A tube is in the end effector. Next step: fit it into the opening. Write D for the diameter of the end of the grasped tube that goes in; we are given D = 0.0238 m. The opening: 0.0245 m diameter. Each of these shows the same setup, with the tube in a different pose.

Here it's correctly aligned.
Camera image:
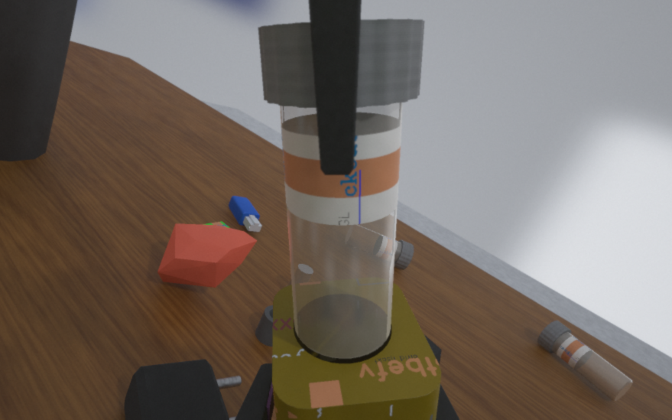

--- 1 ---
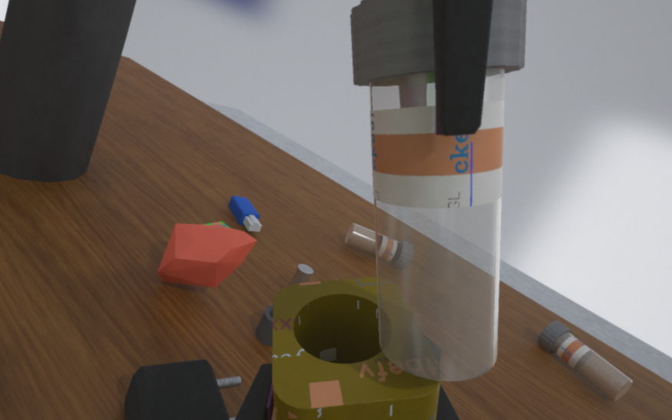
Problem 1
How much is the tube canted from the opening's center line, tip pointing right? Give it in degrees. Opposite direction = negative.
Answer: 4

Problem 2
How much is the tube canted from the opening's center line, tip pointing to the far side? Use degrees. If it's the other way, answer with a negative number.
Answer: -10

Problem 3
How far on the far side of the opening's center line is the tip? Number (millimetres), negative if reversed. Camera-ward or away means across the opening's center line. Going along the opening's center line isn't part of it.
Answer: -7.9
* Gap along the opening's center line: 4.1 mm

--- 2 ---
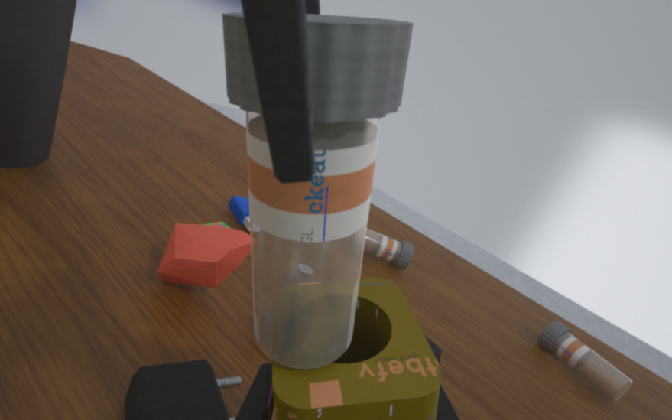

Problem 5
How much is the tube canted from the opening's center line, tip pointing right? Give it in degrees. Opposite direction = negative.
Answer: -5

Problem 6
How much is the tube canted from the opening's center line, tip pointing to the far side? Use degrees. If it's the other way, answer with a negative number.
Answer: 5

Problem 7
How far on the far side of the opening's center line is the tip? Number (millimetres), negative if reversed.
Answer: -2.7
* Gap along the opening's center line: 1.5 mm

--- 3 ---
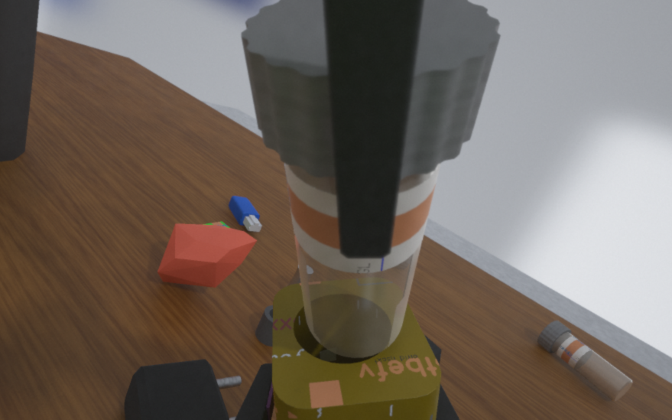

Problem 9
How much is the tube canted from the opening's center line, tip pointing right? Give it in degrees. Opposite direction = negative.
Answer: -1

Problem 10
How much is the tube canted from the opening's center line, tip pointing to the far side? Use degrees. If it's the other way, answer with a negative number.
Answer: 22
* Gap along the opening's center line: 4.4 mm

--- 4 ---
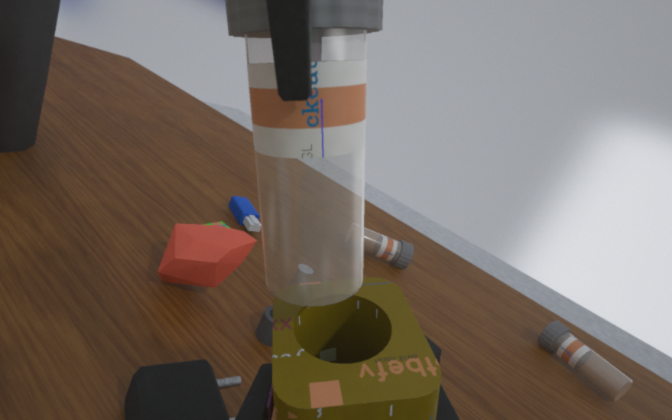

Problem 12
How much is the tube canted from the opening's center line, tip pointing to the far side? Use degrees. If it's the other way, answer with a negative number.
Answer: -2

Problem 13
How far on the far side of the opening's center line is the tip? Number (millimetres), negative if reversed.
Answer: 2.7
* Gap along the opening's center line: 11.7 mm

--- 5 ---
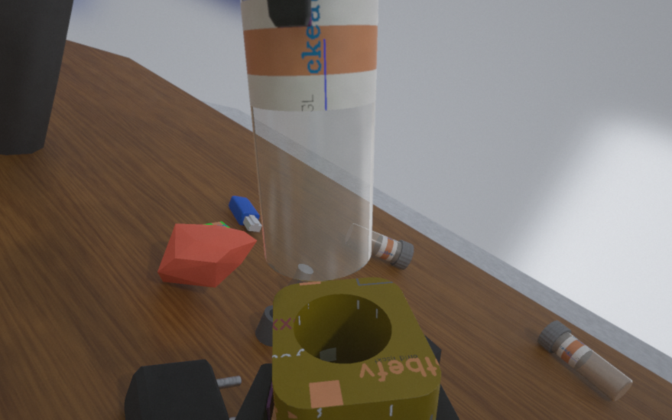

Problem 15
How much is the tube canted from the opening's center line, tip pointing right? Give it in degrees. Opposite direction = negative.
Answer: 0

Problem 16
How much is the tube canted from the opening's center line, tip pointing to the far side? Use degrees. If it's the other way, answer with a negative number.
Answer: 0

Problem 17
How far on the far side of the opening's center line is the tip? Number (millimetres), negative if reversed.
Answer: -1.7
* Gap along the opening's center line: 21.8 mm

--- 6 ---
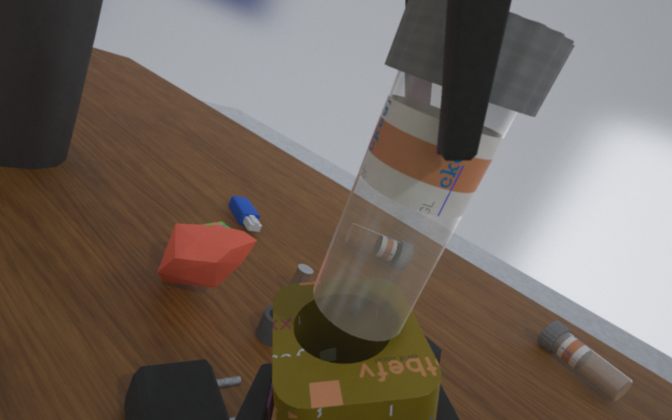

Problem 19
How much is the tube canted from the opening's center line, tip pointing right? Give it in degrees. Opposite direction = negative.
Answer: -20

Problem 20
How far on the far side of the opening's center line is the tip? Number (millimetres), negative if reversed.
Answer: 2.5
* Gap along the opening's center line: 3.8 mm

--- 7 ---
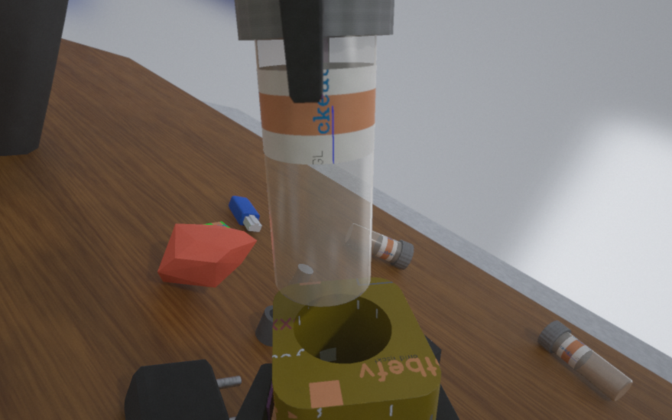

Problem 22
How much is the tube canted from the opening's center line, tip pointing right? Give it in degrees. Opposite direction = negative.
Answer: 0

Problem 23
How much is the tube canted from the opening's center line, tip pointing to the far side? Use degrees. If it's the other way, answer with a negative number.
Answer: 0

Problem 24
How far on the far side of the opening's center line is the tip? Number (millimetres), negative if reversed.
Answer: 4.2
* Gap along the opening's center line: 10.8 mm
